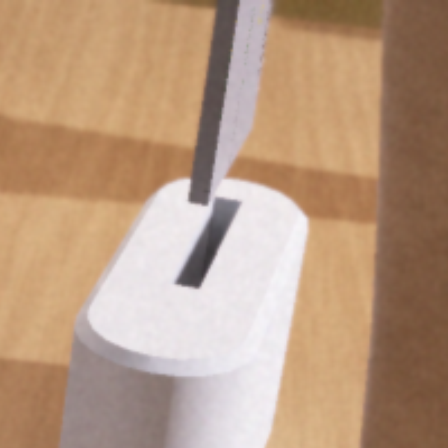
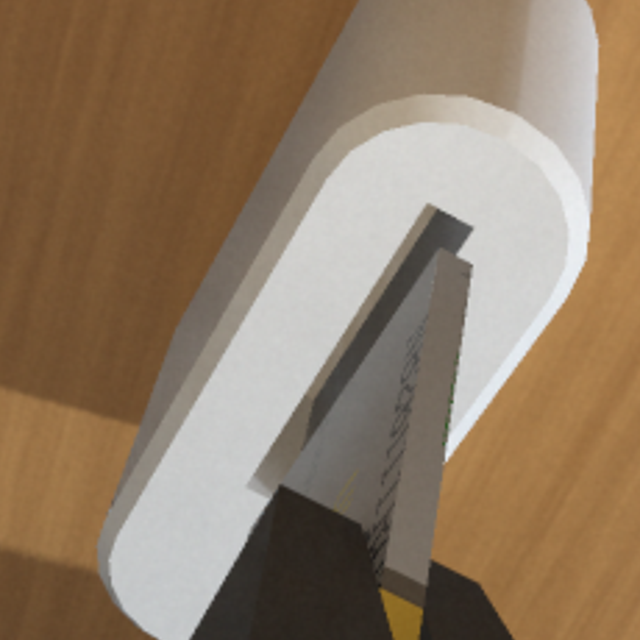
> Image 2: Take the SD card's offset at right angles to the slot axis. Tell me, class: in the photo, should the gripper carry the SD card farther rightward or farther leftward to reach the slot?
It should carry it farther leftward.
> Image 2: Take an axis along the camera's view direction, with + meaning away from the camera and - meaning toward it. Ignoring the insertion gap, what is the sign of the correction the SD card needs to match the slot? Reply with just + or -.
+
